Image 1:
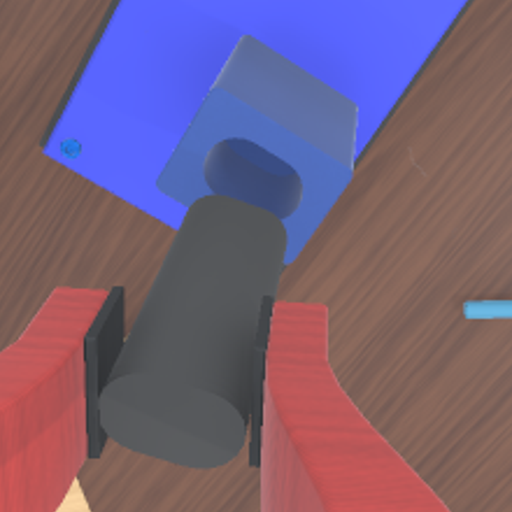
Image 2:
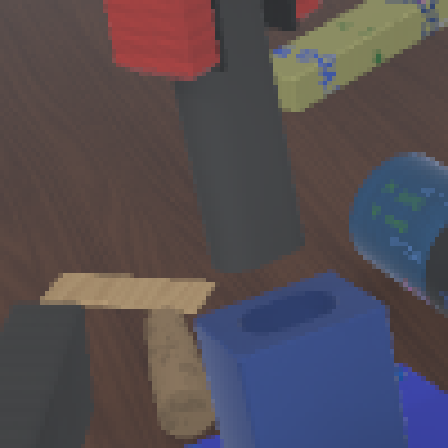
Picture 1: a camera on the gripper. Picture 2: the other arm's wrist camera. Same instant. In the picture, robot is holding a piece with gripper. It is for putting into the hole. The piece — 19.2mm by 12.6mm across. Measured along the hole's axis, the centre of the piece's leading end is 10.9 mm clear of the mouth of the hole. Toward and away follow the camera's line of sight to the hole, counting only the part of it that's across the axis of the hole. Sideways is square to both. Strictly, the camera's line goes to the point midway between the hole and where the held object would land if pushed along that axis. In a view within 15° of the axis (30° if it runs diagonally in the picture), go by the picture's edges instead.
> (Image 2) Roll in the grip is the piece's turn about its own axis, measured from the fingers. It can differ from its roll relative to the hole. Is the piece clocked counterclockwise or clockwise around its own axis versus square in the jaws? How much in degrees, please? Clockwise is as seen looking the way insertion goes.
15 degrees clockwise
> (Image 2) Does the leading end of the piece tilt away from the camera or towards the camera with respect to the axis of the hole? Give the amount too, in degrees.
0 degrees
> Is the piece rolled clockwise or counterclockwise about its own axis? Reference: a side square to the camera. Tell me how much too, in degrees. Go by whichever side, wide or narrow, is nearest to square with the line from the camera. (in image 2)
33 degrees counterclockwise
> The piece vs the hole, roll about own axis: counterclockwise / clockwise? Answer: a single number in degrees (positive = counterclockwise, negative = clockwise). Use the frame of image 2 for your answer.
+13
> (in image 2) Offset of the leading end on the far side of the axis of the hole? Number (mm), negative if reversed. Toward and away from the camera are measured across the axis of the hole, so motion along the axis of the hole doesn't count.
+5.1
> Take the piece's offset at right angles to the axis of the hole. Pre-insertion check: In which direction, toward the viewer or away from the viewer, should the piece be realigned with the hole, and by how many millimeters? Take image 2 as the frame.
Toward the viewer, 5.1 mm
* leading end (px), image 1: (236, 232)
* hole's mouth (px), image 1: (253, 180)
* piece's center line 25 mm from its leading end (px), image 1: (213, 300)
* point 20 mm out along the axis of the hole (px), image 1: (238, 224)
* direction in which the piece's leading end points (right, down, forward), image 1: [0.03, -0.47, 0.88]
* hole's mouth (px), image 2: (288, 311)
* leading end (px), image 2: (258, 253)
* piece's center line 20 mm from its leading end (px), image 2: (238, 152)
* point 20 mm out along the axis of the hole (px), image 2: (269, 213)
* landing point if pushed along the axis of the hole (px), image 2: (268, 304)
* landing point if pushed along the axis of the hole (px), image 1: (244, 208)
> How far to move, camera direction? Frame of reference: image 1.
6.1 mm toward the camera.
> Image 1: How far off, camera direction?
6.1 mm too far from the camera.
